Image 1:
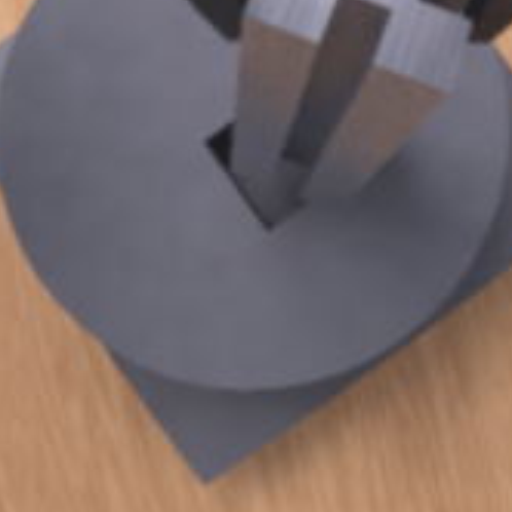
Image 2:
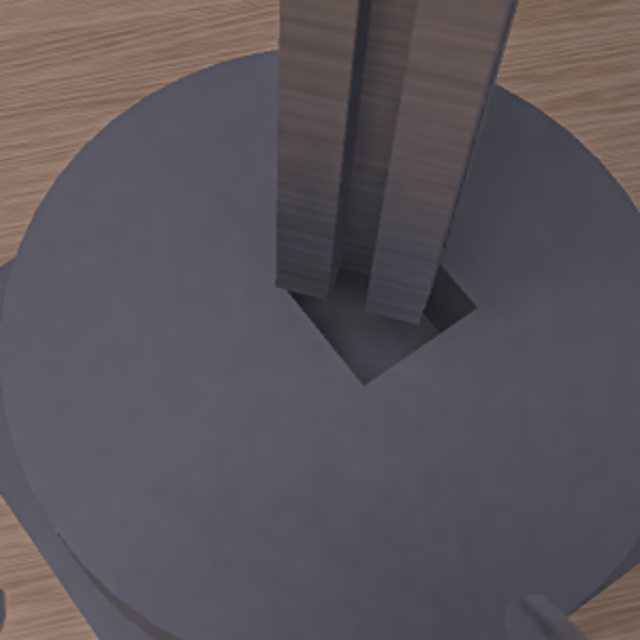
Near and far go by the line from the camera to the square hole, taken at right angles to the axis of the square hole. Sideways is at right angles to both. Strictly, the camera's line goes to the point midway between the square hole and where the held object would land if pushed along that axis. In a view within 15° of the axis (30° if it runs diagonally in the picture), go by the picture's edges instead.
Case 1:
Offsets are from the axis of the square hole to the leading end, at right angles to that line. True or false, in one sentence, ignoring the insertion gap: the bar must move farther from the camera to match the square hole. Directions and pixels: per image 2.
False, it must not move farther from the camera.
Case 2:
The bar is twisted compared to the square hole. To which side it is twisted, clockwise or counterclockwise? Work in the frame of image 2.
Counterclockwise
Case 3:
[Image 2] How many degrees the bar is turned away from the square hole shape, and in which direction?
34° counterclockwise
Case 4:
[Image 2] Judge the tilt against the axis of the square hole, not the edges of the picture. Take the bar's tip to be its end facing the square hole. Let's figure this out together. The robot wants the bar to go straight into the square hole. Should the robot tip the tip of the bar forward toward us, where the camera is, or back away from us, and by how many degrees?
Back away from us, 6 degrees.
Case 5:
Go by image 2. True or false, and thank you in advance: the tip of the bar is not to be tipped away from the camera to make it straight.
False
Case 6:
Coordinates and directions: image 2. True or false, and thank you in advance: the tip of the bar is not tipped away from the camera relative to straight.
True
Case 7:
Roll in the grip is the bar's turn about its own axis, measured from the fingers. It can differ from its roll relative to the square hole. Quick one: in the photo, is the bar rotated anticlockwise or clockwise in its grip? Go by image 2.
It's rotated clockwise in its grip.
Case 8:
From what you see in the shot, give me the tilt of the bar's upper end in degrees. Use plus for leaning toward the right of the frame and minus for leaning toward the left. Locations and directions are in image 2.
-8°
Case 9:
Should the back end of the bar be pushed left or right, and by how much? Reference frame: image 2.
Right, 8°
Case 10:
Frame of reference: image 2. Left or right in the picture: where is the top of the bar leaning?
Left
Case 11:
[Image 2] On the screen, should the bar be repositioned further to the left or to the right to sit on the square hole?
It should be repositioned further to the right.
